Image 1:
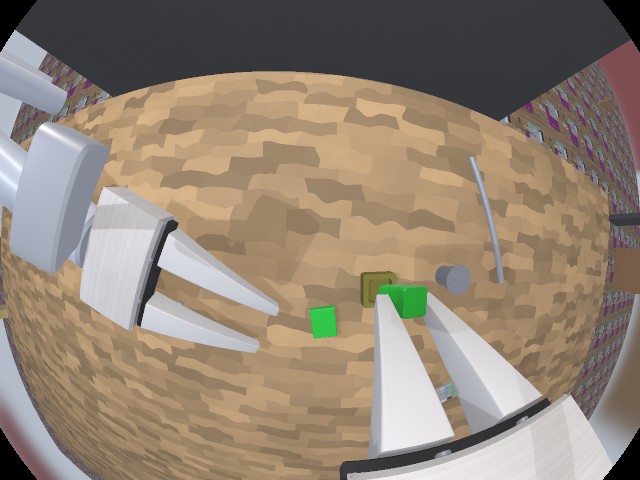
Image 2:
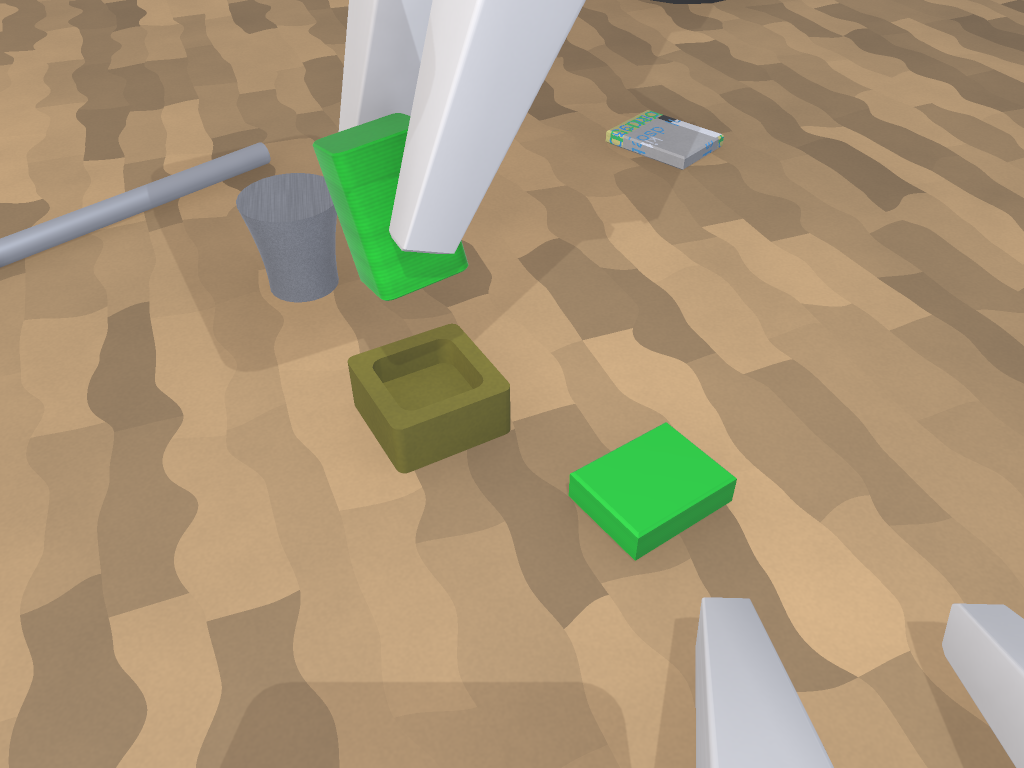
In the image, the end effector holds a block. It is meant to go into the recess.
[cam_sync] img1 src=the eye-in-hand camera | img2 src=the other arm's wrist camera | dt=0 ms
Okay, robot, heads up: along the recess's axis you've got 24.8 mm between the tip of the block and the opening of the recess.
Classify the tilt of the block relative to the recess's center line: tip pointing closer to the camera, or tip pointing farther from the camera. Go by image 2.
Closer

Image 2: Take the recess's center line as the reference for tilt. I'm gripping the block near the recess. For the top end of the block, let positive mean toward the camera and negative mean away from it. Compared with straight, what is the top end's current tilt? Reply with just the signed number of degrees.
-12

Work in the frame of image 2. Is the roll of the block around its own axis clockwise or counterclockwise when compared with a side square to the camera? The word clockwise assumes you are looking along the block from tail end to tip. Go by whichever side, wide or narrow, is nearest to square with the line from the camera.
Counterclockwise

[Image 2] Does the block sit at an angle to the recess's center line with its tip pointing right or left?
Right

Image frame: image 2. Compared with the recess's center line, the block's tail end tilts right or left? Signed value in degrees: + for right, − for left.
-12

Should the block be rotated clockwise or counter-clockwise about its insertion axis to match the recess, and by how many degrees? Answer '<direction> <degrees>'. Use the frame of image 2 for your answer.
counter-clockwise 3

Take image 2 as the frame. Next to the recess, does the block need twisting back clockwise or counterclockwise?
counterclockwise

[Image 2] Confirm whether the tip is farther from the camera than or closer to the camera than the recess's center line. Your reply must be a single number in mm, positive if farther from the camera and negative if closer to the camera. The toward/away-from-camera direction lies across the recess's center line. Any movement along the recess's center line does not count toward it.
-0.4
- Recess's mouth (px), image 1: (380,290)
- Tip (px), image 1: (389,297)
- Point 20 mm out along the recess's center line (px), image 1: (387,297)
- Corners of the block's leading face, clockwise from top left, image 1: (378,285), (400,283), (400,309), (378,311)
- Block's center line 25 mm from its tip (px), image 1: (413,302)
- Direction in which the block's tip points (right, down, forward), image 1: [-0.28, 0.11, 0.95]
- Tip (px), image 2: (413,273)
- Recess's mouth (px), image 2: (427,372)
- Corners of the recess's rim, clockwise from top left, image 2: (368,362), (447,335), (488,383), (404,414)
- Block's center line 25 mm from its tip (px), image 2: (372,144)
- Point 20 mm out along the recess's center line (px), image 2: (420,293)
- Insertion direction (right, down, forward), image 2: [0.00, 0.76, 0.65]
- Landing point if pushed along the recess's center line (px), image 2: (422,374)
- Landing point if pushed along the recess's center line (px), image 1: (380,289)

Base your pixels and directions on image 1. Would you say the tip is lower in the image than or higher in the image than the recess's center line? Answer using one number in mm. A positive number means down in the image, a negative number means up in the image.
-1.1

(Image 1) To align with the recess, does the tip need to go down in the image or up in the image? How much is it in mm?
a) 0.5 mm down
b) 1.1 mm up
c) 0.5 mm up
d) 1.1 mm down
d
